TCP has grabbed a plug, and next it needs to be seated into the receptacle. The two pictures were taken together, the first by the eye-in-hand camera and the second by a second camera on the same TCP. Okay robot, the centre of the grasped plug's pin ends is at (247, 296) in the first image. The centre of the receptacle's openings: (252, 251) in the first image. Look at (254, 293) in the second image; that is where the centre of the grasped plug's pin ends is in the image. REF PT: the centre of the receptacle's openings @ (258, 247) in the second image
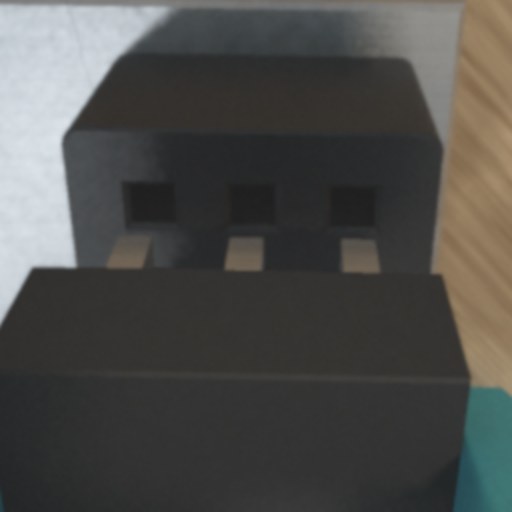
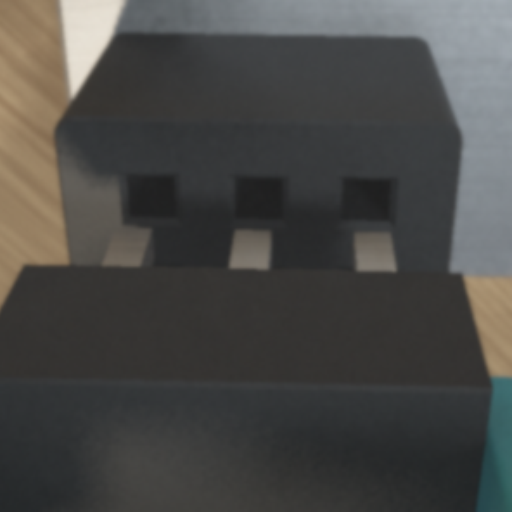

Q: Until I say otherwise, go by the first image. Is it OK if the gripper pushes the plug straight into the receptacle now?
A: Yes. It's lined up and straight, so push it straight in.
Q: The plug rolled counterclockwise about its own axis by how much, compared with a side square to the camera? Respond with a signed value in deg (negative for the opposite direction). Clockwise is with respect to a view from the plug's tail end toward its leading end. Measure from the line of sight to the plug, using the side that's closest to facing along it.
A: 6
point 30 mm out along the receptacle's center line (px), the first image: (230, 443)
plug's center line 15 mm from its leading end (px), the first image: (237, 394)
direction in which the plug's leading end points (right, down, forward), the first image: [0.02, -0.41, 0.91]
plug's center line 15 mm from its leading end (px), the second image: (242, 400)
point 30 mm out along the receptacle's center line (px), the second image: (238, 458)
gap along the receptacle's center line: 9 mm
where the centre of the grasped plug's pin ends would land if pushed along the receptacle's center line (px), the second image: (258, 245)
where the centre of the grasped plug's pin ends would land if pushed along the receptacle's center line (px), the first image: (252, 253)
